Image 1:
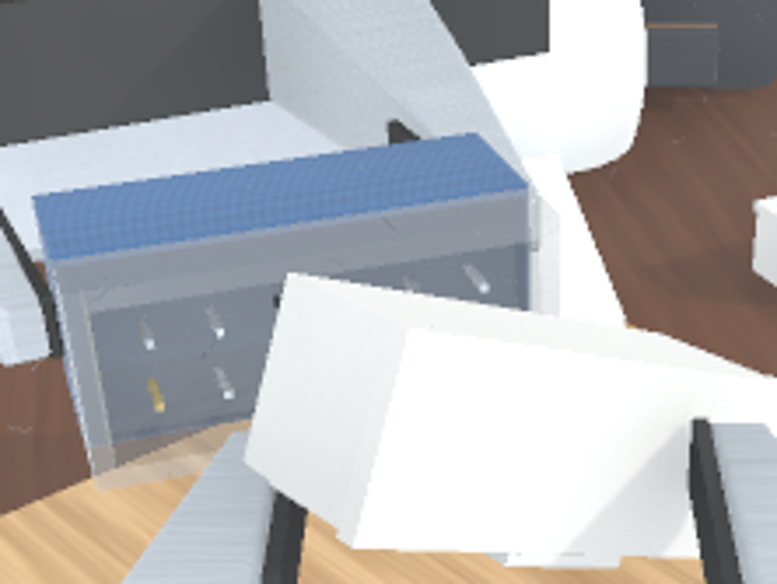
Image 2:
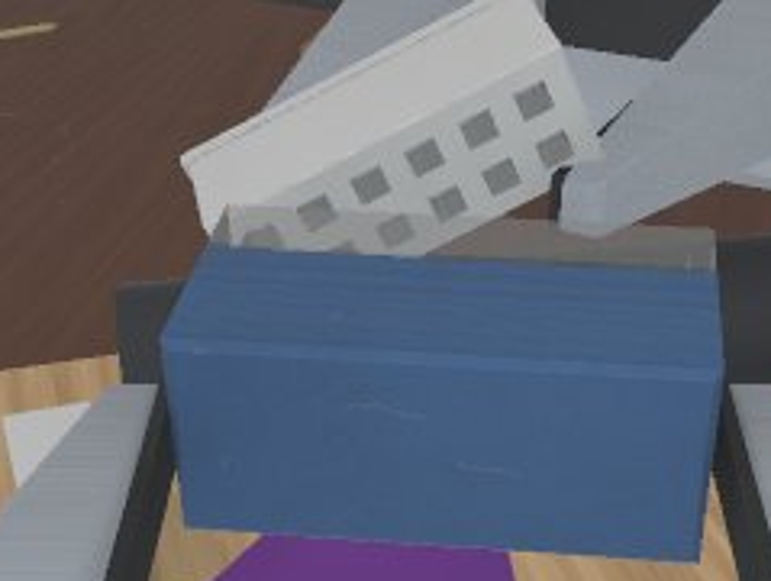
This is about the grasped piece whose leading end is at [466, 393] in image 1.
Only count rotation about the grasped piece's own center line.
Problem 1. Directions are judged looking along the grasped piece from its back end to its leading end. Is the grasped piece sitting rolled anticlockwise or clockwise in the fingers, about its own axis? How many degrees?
21 degrees clockwise

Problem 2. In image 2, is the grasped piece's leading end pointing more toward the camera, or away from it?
toward
